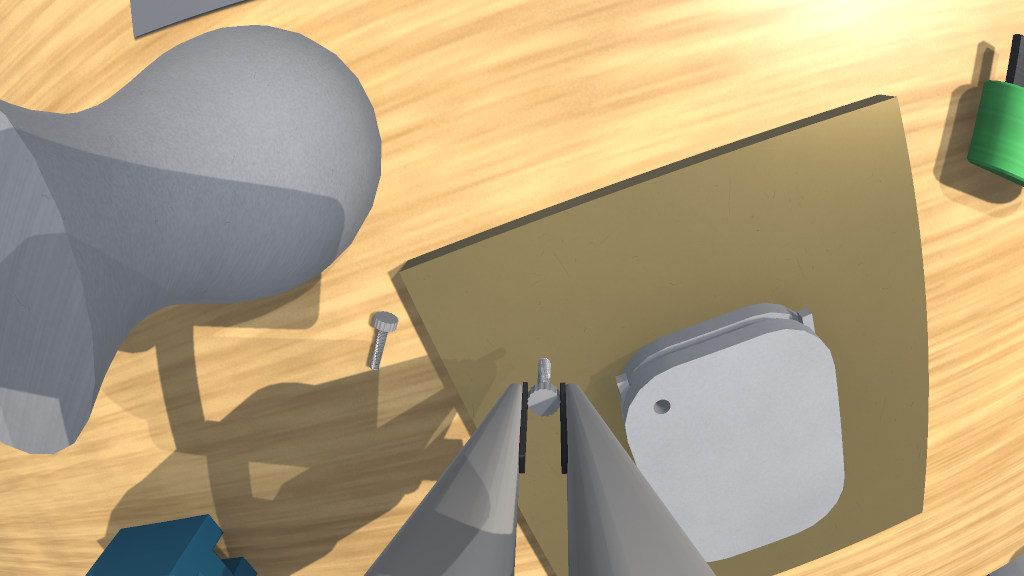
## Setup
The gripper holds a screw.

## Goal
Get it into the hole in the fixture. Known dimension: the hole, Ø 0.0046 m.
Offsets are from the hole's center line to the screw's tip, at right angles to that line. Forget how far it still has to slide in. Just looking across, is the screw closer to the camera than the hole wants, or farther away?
closer
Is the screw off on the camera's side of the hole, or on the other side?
the camera's side
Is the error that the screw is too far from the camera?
No
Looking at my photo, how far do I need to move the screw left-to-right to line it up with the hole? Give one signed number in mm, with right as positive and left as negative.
+27.2 mm
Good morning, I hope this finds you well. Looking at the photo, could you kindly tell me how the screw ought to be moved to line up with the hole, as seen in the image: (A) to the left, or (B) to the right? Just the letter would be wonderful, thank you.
B
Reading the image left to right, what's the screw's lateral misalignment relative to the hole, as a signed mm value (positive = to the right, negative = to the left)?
-27.2 mm
